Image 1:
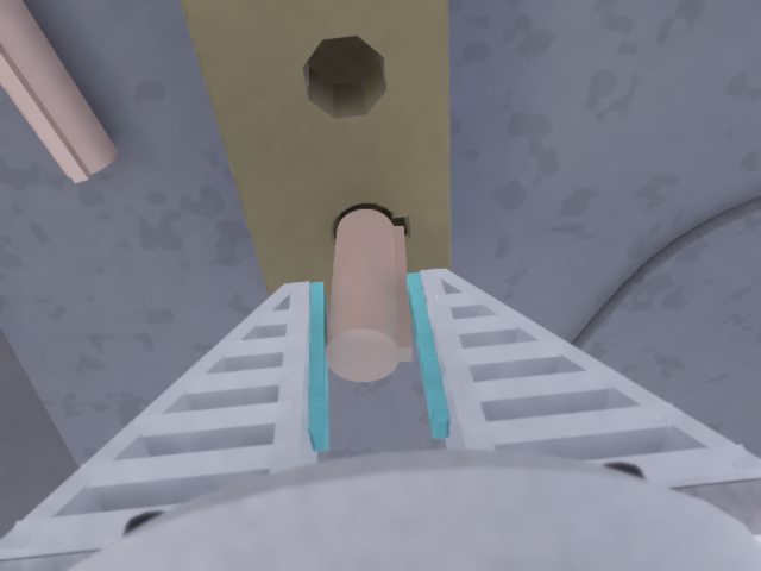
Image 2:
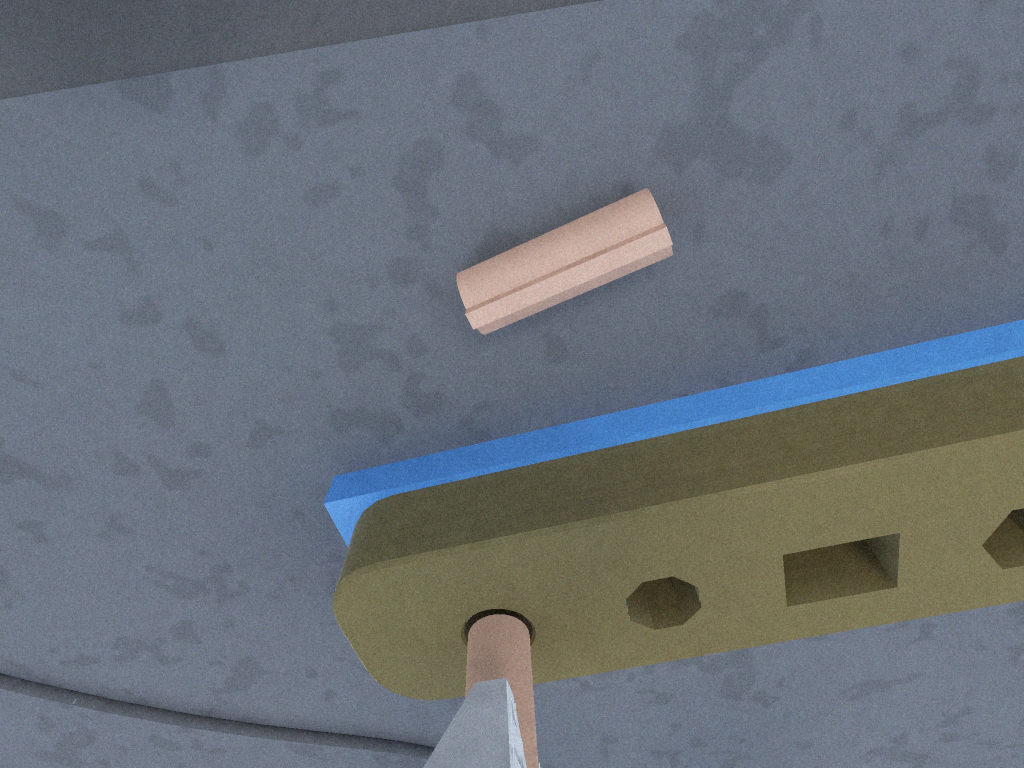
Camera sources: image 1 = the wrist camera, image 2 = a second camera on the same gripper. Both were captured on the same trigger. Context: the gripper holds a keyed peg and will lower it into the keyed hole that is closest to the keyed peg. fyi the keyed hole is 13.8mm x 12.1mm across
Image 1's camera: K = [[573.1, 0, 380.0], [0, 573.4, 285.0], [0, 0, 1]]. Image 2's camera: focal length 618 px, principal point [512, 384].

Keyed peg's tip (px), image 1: [365, 234]
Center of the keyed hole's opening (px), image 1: [365, 232]
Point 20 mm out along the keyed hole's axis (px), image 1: [373, 305]
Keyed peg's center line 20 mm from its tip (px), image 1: [363, 304]
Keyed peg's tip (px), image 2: [498, 637]
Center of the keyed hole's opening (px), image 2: [498, 634]
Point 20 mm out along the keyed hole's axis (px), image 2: [495, 749]
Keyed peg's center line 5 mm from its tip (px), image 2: [499, 661]
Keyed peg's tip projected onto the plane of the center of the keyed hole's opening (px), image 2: [498, 634]
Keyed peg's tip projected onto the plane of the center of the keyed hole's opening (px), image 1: [365, 232]
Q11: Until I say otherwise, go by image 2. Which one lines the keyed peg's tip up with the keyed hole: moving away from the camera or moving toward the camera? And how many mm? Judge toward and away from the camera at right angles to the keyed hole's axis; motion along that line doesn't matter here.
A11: 0 mm
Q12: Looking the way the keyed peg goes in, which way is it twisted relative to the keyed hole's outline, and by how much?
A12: Clockwise, 2°
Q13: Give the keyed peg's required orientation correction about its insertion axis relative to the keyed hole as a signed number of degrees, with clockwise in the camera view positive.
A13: -2°
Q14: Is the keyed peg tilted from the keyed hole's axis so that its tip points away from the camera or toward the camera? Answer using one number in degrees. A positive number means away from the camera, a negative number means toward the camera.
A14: 5
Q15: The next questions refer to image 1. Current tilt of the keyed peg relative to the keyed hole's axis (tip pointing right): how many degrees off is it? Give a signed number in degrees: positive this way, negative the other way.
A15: 4
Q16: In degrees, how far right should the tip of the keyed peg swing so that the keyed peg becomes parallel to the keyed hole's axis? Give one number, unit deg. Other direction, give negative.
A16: -4
